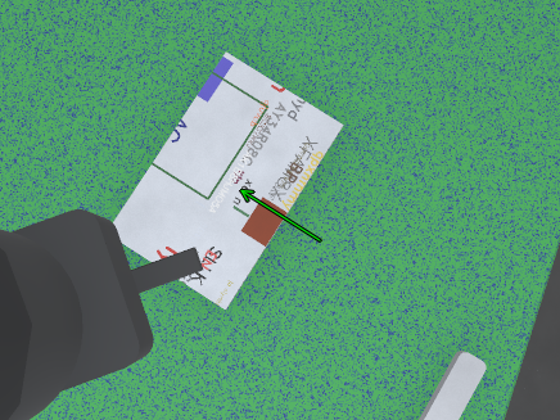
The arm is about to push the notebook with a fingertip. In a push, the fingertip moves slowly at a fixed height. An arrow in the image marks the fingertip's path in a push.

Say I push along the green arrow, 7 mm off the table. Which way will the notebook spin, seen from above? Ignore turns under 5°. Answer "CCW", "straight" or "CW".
straight
